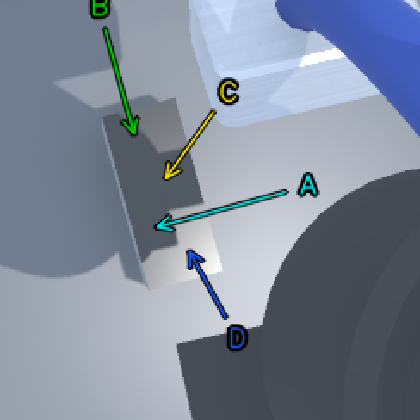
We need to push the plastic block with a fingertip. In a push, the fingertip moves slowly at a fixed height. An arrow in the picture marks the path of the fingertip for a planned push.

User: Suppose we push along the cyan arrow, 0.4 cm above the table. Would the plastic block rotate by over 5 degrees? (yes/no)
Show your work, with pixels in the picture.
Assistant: The push goes from (285, 191) to (157, 226).
In the picture, it goes mostly left.
The center of mass is at (159, 194).
The push's line passes below the center of mass.
Pushing left, below the center of mass, turns it clockwise.
Answer: yes
